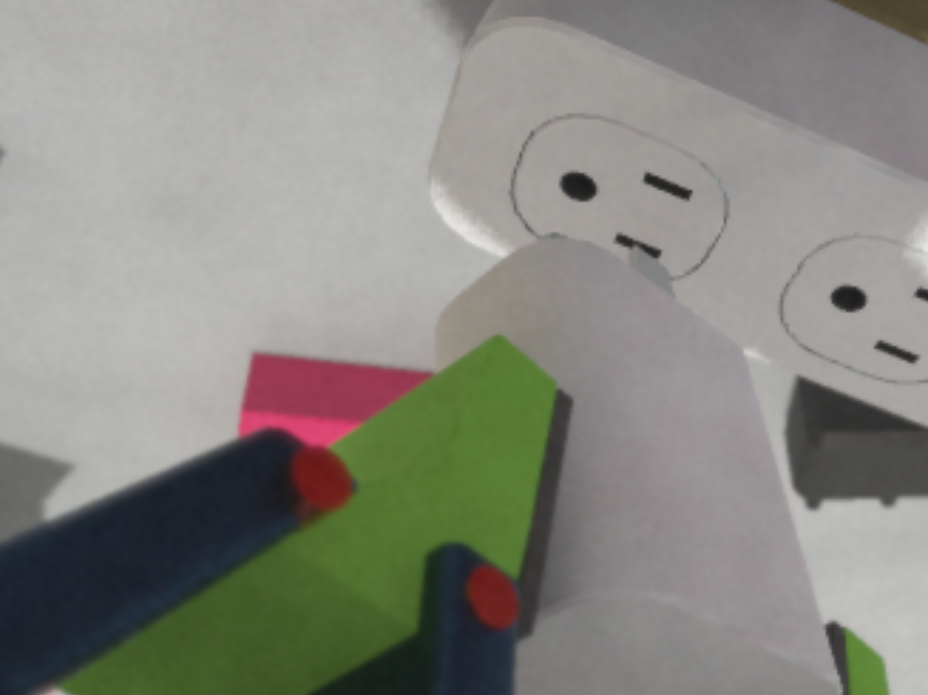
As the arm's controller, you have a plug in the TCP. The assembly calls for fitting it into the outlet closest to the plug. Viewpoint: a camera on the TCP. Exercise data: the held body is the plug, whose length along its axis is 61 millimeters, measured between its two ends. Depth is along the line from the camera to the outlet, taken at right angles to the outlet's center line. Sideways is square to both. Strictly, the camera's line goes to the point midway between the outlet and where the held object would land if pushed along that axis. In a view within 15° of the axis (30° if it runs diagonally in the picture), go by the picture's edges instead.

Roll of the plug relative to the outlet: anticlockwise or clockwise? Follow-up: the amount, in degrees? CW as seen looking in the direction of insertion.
29° clockwise
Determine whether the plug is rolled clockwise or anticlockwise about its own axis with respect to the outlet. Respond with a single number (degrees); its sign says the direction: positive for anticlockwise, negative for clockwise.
-29
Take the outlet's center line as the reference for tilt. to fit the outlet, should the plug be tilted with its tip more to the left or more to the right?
right
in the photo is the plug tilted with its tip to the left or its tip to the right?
left
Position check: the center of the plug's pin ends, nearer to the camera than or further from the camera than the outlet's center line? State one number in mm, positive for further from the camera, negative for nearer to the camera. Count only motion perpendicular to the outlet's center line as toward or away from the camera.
-0.9
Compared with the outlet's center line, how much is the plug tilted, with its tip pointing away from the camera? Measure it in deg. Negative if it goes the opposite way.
9
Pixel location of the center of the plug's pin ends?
(584, 267)
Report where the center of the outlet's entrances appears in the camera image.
(618, 203)
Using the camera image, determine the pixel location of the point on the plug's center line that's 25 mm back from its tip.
(608, 411)
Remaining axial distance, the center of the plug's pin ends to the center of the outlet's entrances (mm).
14.5 mm
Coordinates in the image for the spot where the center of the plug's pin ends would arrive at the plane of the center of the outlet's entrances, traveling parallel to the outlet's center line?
(611, 196)
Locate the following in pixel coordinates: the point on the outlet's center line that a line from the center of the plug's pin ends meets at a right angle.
(591, 274)
